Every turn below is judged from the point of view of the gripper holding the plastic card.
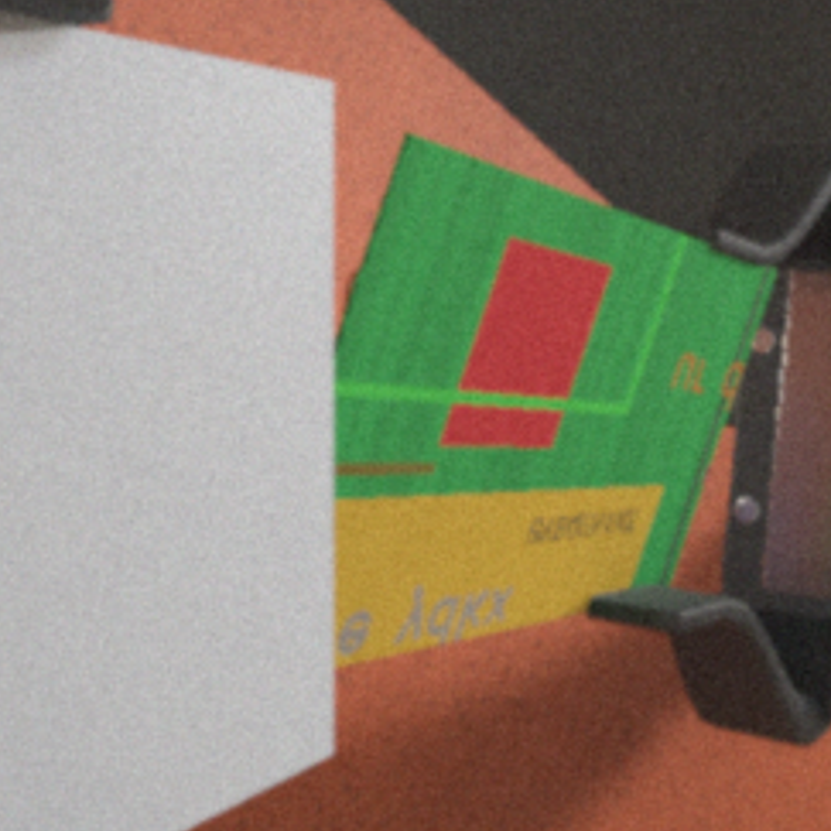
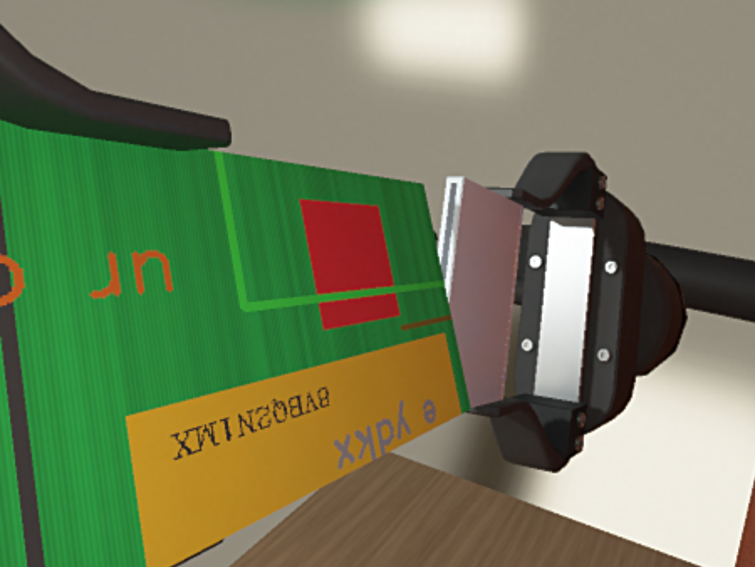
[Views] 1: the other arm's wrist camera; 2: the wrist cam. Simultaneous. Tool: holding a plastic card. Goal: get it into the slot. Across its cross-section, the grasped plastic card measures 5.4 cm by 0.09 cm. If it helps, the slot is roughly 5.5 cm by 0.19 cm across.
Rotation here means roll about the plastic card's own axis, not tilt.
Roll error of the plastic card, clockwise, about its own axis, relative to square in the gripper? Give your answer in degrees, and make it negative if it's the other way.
-15
